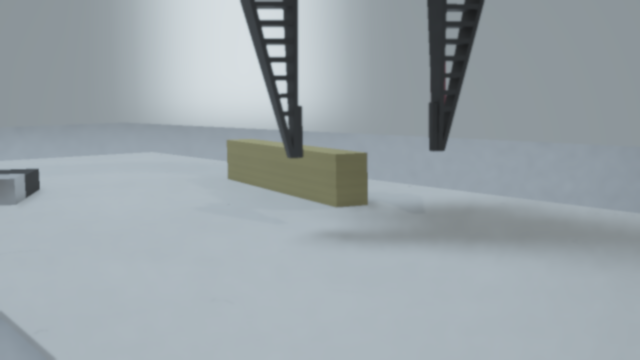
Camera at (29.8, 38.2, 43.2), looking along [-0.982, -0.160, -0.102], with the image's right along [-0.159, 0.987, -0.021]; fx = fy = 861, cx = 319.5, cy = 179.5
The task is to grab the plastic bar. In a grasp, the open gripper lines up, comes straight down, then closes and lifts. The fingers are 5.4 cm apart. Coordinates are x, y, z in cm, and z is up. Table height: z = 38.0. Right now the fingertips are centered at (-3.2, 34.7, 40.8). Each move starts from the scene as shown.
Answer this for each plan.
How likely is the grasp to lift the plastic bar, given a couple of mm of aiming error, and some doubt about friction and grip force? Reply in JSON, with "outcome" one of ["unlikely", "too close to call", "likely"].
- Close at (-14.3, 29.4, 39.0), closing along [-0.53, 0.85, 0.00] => {"outcome": "likely"}
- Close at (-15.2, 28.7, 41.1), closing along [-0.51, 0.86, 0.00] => {"outcome": "unlikely"}
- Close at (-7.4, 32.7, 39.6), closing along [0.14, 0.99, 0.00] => {"outcome": "unlikely"}
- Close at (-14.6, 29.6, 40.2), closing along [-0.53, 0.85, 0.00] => {"outcome": "too close to call"}
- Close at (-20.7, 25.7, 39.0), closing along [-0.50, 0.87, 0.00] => {"outcome": "likely"}
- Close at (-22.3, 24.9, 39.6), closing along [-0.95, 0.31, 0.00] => {"outcome": "unlikely"}
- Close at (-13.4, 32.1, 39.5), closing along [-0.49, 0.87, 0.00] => {"outcome": "likely"}
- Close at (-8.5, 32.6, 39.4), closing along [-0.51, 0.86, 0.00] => {"outcome": "likely"}
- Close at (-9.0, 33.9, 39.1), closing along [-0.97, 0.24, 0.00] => {"outcome": "unlikely"}
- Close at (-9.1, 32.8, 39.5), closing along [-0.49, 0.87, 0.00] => {"outcome": "likely"}
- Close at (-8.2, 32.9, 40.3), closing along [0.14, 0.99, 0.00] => {"outcome": "unlikely"}
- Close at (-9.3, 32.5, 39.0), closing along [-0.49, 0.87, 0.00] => {"outcome": "likely"}
